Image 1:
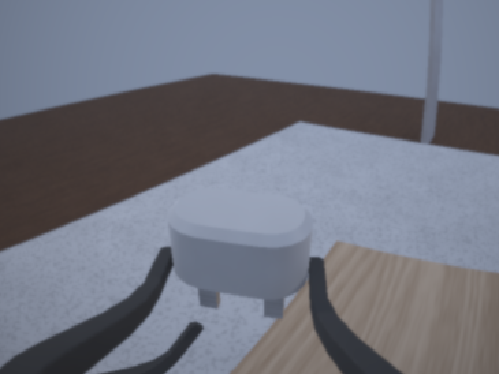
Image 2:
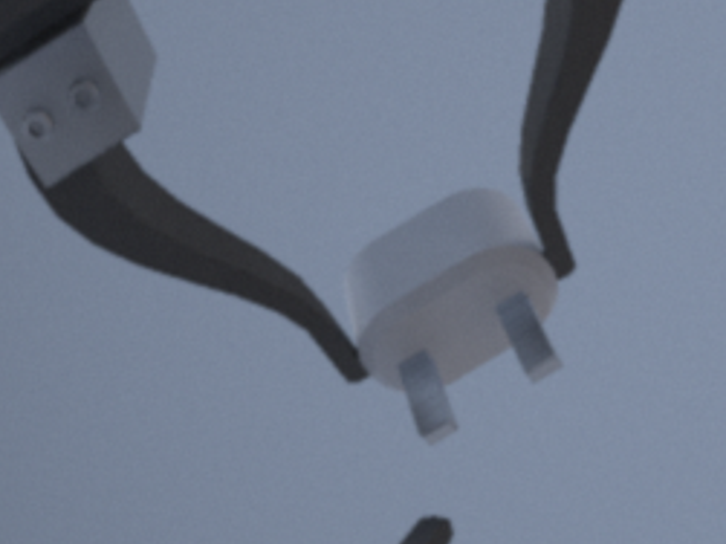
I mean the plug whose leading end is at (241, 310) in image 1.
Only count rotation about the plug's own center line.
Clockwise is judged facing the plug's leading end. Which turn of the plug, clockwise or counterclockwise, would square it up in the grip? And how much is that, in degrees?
6.0° clockwise
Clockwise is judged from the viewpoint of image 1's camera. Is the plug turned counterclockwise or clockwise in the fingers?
Clockwise
